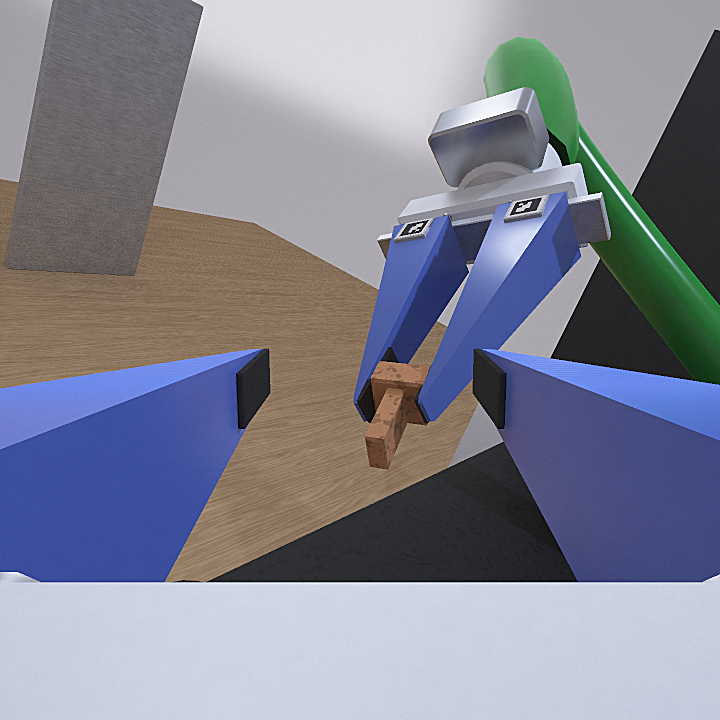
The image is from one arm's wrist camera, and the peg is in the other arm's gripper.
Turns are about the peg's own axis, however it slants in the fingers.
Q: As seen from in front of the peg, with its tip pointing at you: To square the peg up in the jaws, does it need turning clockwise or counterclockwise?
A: Counterclockwise
